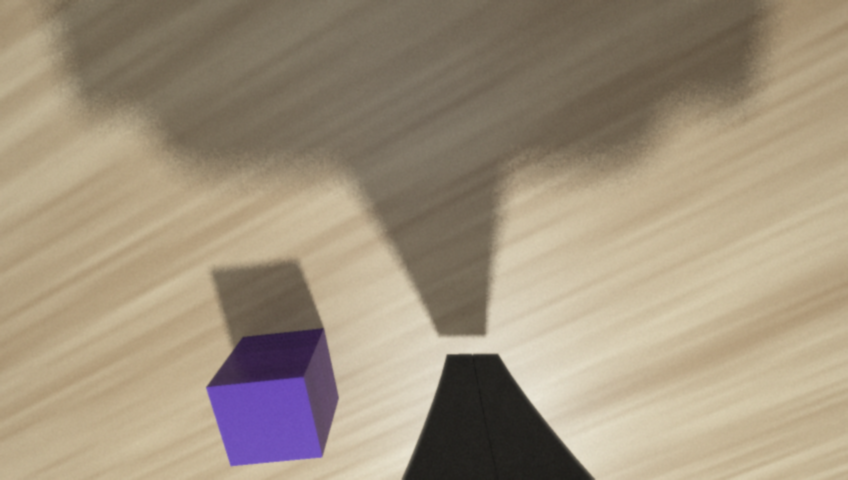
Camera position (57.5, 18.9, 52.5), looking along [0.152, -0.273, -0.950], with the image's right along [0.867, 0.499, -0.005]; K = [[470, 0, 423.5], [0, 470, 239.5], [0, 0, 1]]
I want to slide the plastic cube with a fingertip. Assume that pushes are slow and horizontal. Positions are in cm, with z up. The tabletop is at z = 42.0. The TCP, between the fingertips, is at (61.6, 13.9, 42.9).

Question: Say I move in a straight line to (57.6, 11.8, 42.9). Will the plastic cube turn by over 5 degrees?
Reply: Yes

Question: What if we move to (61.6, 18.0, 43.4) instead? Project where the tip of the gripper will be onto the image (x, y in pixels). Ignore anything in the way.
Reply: (579, 233)
